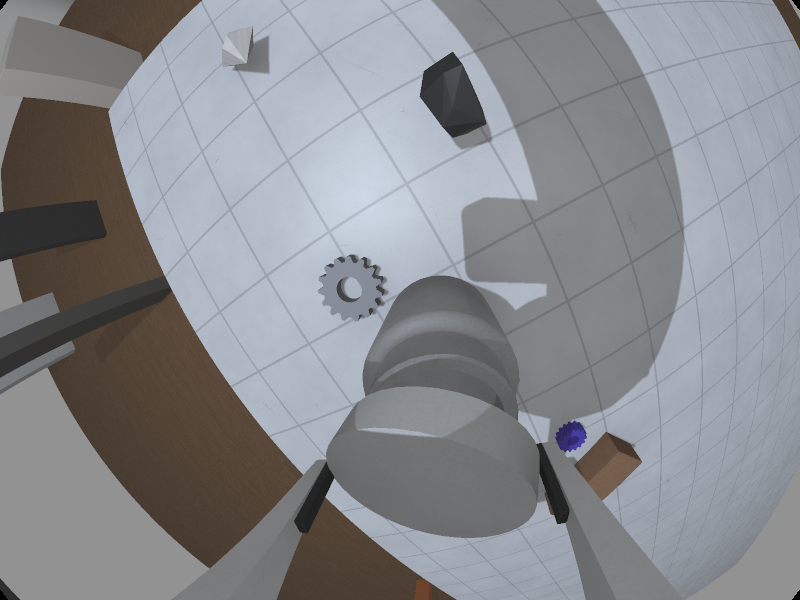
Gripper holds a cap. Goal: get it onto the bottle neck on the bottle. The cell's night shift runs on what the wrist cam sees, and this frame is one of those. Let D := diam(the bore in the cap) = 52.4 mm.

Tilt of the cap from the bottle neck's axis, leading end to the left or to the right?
right
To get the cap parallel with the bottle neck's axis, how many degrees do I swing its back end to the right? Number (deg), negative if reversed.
14
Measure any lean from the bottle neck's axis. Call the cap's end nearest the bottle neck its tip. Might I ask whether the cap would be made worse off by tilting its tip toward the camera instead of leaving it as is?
Yes
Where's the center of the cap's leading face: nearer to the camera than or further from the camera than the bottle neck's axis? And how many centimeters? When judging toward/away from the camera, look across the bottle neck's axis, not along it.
0.02 cm further
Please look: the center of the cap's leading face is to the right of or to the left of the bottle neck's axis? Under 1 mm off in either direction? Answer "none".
none
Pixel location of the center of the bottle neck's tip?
(440, 425)
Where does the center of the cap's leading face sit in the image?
(438, 458)
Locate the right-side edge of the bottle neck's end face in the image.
(515, 422)
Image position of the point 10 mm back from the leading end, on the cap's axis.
(428, 487)
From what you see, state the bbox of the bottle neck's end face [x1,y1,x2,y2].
[366, 358, 515, 475]
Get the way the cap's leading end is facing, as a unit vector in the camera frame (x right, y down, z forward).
[0.34, -0.44, 0.83]
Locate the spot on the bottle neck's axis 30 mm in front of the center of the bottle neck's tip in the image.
(439, 498)
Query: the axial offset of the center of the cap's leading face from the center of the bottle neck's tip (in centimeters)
1.50
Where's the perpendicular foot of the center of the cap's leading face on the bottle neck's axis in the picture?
(440, 457)
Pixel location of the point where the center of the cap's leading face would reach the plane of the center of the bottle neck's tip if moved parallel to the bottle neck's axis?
(439, 426)
